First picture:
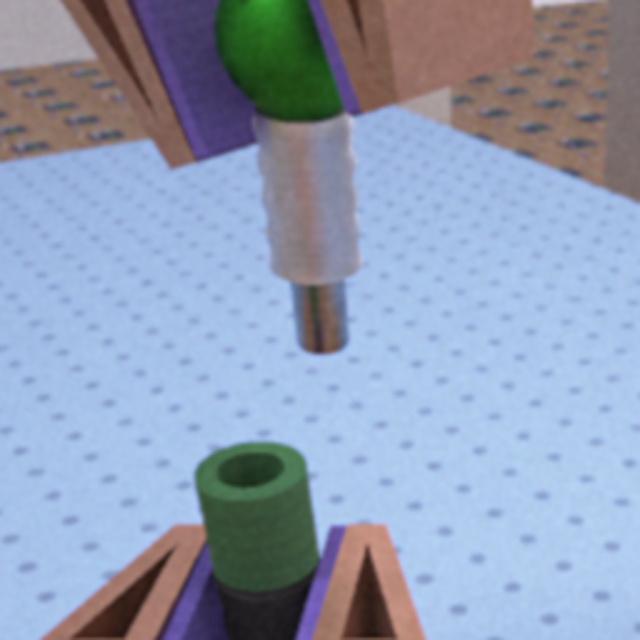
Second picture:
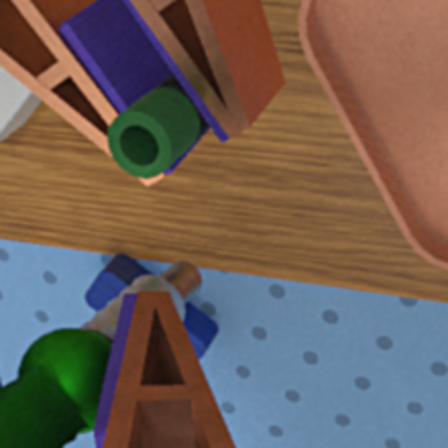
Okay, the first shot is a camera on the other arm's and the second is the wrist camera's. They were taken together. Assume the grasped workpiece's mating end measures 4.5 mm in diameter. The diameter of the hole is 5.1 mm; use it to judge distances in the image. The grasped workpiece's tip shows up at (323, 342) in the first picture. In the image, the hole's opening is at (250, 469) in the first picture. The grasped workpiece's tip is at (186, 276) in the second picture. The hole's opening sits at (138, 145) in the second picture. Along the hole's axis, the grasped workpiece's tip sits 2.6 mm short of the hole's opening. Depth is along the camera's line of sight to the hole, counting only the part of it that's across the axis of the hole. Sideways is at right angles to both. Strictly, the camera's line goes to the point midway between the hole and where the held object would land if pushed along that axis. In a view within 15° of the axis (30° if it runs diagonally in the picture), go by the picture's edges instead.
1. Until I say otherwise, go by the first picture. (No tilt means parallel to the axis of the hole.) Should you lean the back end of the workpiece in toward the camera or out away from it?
away
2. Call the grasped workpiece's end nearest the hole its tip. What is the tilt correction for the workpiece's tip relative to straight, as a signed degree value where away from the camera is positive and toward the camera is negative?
-5°
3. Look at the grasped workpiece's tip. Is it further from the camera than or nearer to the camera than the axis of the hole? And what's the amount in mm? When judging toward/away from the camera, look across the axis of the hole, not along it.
15 mm further
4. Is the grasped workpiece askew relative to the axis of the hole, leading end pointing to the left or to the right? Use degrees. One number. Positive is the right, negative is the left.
-1
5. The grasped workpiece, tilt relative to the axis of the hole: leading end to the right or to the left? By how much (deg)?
1° left
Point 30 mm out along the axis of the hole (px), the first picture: (174, 46)
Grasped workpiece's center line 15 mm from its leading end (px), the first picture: (307, 171)
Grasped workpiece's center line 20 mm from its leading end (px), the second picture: (97, 357)
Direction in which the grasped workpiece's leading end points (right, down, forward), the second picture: [0.43, -0.48, 0.77]
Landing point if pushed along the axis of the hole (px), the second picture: (195, 266)
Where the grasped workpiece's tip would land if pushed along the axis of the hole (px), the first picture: (326, 369)
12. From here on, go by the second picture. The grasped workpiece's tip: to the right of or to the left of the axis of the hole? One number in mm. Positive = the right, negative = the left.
+15
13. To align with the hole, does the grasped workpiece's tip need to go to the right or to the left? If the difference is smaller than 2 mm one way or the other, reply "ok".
Left
